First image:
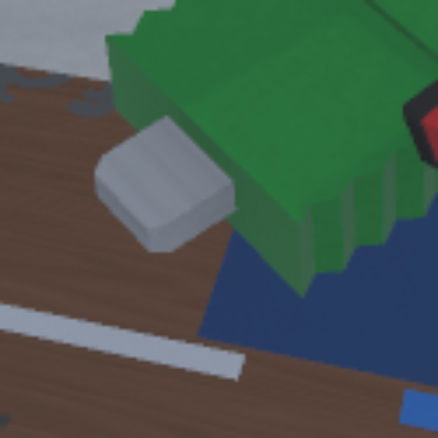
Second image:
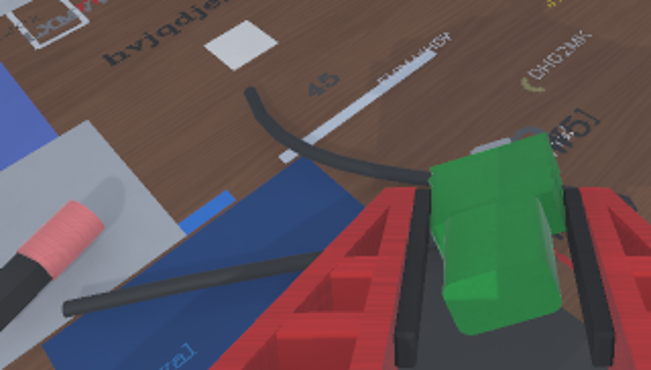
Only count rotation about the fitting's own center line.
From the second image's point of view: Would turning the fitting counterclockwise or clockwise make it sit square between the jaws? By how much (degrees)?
clockwise, 19°
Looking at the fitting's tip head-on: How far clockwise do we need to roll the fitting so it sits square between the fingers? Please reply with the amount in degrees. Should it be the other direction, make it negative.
-19
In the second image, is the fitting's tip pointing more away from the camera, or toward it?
away
